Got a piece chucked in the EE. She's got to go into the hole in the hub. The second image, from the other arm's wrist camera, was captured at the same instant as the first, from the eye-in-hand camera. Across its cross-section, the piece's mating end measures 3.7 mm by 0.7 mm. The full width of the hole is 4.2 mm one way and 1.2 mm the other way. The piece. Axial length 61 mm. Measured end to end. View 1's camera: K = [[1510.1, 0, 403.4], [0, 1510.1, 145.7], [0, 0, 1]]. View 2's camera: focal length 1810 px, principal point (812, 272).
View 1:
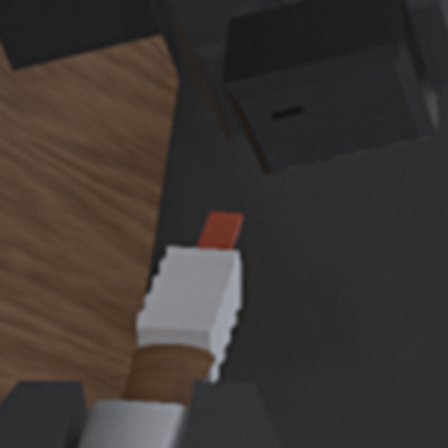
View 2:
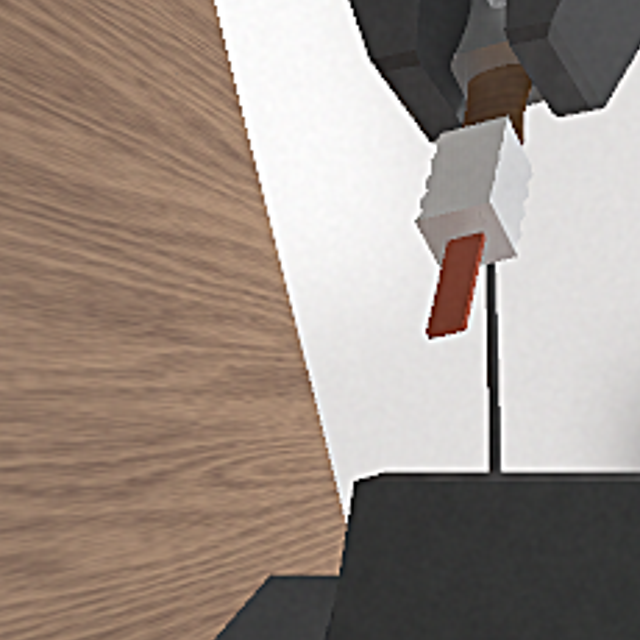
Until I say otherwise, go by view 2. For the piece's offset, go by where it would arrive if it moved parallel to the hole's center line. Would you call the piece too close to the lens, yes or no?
No
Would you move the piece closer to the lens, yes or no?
Yes
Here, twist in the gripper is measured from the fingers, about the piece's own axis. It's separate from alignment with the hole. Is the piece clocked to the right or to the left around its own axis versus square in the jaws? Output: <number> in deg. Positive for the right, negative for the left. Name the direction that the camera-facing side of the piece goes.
-1
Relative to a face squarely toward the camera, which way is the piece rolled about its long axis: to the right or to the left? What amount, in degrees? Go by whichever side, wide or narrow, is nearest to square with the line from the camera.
Can't tell exactly from this view: somewhere between 43° left and 12° left. A closer look or another angle would help.
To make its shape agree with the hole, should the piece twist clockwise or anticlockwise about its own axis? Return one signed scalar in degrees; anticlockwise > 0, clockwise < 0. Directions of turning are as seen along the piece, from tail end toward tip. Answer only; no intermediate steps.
17
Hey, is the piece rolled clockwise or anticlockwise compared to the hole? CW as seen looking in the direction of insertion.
Clockwise
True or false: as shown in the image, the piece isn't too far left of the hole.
False
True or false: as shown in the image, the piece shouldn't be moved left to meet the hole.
True
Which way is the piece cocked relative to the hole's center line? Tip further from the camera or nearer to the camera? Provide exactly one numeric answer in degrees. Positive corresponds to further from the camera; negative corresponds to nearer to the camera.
-16
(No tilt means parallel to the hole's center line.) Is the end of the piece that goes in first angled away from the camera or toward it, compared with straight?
toward
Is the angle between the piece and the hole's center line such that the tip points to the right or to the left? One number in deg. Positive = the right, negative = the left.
-3
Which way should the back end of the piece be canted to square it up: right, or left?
It should be canted left.
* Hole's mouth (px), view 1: (286, 114)
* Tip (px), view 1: (226, 215)
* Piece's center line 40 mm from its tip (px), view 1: (150, 423)
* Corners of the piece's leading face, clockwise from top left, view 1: (210, 211), (242, 213), (242, 219), (210, 217)
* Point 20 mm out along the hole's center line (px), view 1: (278, 223)
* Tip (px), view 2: (445, 332)
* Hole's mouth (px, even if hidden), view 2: (466, 524)
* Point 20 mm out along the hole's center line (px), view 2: (490, 319)
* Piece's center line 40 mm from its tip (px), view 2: (499, 90)
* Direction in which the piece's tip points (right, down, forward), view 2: [0.01, 0.62, -0.78]
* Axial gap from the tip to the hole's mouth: 21.5 mm
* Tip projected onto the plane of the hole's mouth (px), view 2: (416, 547)
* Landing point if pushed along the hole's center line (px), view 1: (239, 97)
